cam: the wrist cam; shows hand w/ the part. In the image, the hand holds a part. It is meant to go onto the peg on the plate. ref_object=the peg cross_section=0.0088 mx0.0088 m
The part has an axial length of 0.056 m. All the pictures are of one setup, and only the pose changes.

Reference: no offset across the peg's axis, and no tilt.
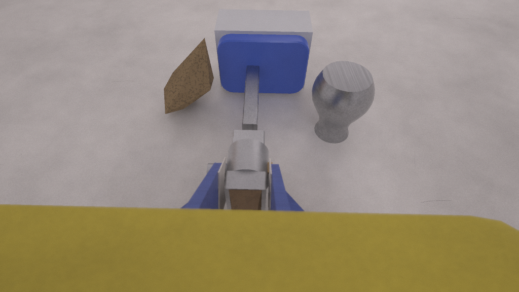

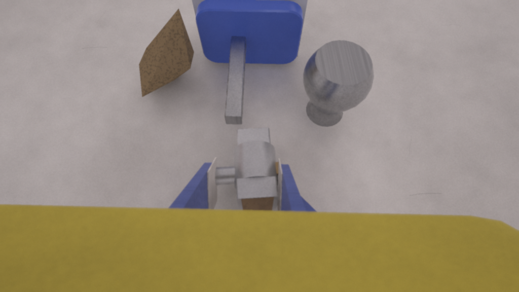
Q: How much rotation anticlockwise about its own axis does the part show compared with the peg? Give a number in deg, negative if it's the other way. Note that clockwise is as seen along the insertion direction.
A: 0.0

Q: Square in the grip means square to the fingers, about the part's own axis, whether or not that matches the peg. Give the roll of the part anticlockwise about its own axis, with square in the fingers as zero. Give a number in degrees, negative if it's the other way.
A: 0.1

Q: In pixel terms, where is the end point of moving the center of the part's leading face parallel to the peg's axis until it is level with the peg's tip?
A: (253, 127)

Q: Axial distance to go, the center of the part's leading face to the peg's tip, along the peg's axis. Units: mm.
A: 5.4 mm

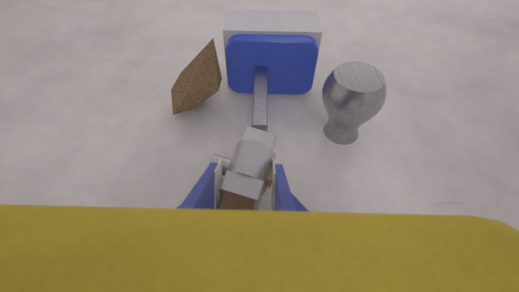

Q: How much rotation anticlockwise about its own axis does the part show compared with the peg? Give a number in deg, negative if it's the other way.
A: -4.3

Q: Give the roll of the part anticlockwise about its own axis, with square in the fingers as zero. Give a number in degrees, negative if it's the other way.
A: -3.1

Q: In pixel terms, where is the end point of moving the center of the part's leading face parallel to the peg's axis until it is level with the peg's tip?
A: (260, 127)

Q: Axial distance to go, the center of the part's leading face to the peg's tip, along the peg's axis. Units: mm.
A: 7.5 mm

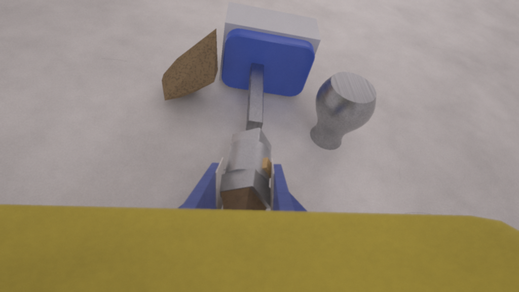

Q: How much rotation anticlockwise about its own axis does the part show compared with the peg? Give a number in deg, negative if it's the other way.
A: 35.0

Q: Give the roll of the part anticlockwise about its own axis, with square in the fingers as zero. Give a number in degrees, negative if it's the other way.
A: 25.0

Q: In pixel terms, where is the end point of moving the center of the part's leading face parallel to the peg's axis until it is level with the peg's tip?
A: (252, 128)

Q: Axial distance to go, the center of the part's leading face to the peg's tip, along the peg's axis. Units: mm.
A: 9.1 mm

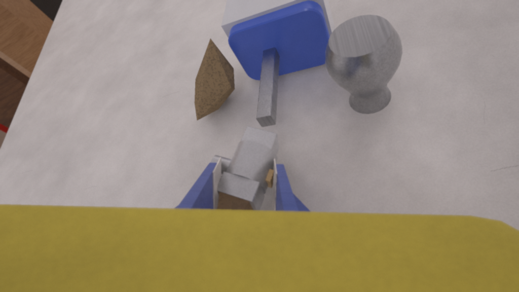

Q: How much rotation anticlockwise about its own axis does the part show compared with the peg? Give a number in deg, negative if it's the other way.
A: -17.3

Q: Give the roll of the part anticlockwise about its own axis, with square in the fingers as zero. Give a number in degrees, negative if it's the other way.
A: 7.5

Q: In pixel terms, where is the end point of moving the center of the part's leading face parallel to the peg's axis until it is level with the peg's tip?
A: (264, 123)

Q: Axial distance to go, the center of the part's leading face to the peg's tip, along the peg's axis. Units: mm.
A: 9.6 mm

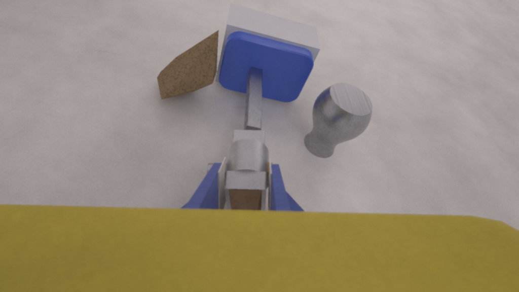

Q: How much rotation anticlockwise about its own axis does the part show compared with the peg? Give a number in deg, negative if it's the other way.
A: 15.0

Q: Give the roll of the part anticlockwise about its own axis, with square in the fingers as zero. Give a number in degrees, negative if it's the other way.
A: 0.0

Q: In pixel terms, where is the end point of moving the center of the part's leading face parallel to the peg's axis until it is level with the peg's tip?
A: (249, 131)

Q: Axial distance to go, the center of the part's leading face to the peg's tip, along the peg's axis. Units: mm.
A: 6.5 mm

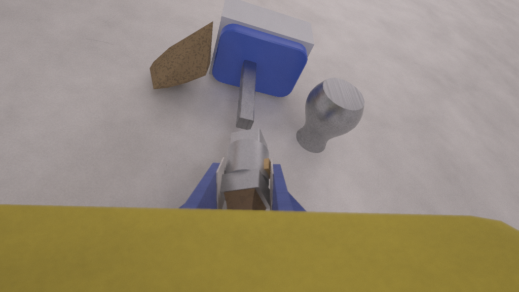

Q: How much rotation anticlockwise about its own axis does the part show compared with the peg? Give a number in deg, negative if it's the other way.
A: 34.0

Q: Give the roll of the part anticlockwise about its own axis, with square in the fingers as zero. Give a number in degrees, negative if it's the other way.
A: 16.9

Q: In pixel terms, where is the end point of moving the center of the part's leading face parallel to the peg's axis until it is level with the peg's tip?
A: (249, 127)

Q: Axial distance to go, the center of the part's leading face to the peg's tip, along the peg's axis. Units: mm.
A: 9.6 mm

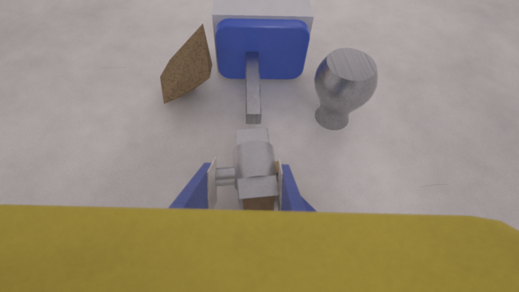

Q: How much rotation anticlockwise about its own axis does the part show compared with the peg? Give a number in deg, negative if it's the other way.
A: 1.8

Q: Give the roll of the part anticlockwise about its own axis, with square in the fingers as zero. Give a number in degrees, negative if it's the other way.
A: -0.7

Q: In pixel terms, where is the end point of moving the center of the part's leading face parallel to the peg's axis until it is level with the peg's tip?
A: (251, 118)

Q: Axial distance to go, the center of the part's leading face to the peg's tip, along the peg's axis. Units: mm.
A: 12.3 mm
